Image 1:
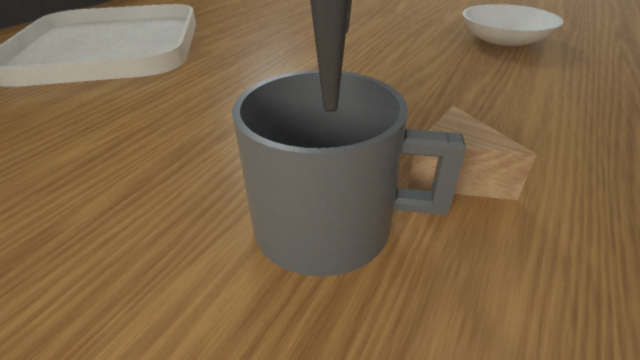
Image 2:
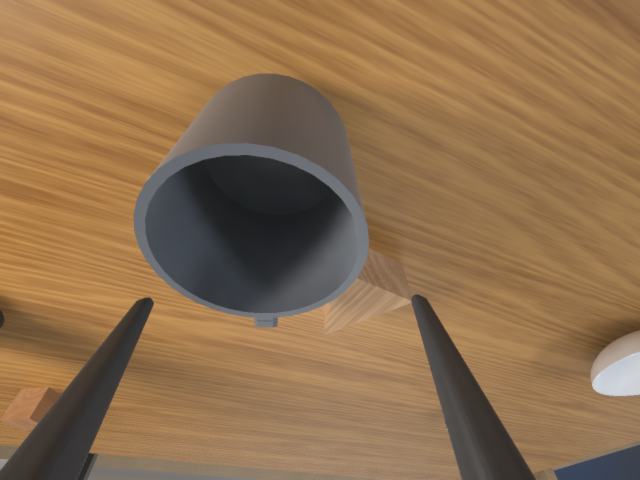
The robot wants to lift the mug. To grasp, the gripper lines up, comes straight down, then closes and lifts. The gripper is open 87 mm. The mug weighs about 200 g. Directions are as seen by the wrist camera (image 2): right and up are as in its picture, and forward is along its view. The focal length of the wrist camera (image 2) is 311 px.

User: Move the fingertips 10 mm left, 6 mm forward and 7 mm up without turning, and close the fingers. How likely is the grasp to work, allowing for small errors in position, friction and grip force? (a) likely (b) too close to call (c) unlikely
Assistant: c

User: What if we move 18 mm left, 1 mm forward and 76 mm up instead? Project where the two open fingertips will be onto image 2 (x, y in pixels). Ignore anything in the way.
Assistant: [101, 75] and [358, 76]

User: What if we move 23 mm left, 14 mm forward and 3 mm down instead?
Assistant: [113, 302] and [341, 299]
